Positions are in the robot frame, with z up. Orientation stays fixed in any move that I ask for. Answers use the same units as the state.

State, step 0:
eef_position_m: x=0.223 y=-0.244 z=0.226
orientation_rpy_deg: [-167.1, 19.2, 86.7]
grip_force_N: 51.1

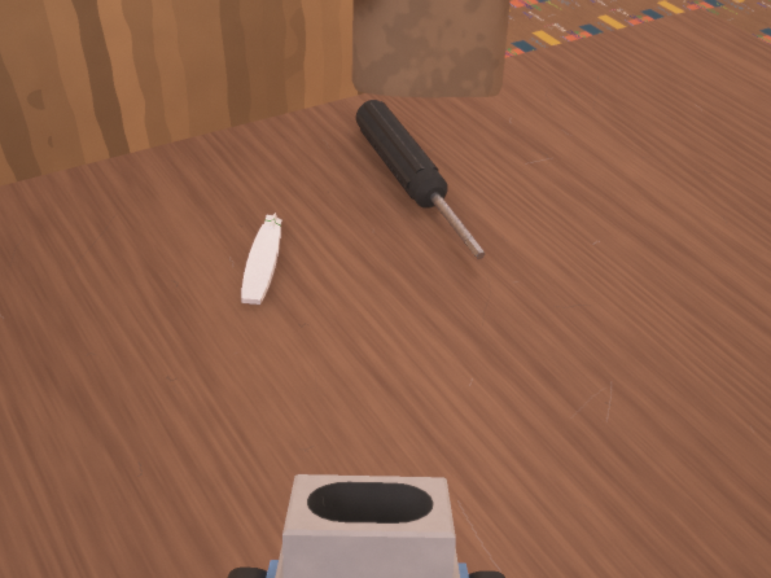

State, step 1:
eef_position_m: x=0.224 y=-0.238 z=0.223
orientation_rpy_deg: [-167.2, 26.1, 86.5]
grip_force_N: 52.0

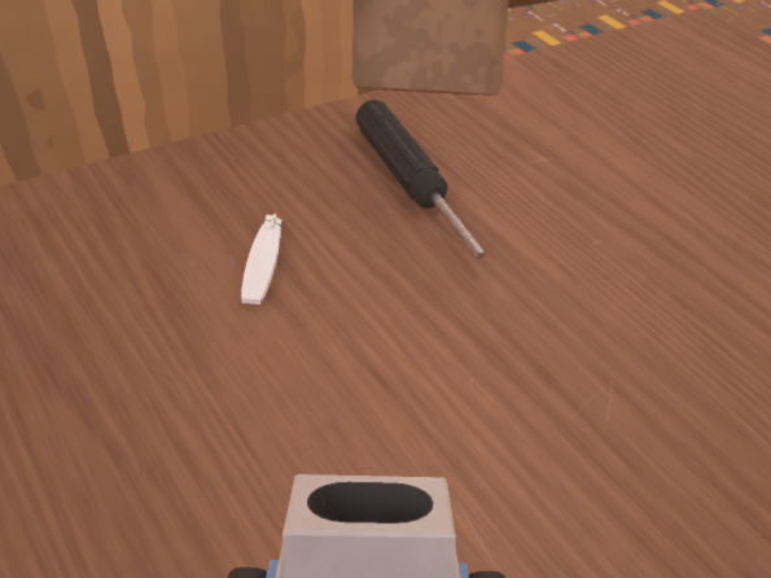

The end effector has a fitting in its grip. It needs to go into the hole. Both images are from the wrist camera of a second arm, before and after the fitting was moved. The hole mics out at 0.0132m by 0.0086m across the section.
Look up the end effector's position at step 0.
x=0.223 y=-0.244 z=0.226
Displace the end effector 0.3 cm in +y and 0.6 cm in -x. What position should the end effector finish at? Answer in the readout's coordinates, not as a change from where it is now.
x=0.218 y=-0.235 z=0.223
